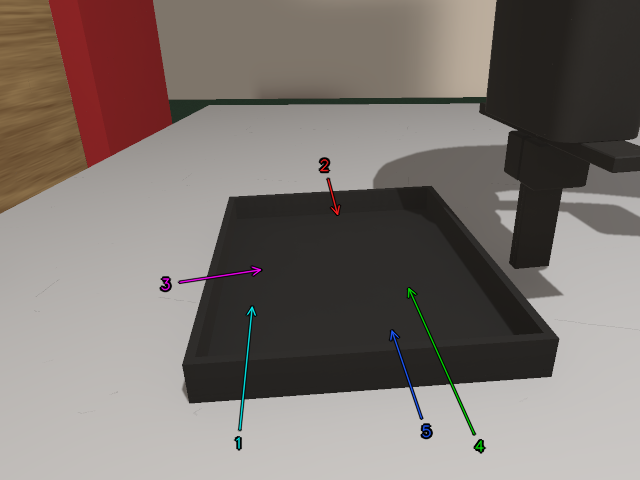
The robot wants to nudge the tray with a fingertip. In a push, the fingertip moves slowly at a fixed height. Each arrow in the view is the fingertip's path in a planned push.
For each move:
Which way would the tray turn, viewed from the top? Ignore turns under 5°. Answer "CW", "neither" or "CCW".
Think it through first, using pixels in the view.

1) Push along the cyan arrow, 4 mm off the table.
Center of mass: (346, 269)
Path: (239, 429) to (252, 307)
Looking along the push, its line passes 49 mm left of the center of mass.
Pushing on the left turns it clockwise.
Answer: CW
